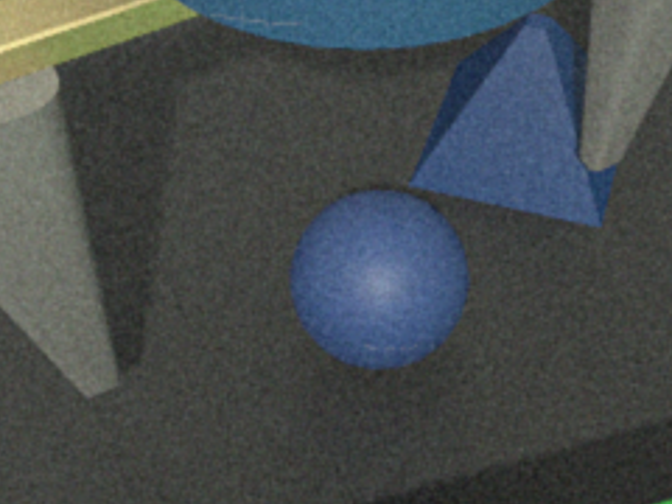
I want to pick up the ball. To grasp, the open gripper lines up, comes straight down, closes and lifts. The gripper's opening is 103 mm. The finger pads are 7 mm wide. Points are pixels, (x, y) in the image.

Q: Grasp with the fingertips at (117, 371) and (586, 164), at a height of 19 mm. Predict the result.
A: It's held firmly, and lifts cleanly.
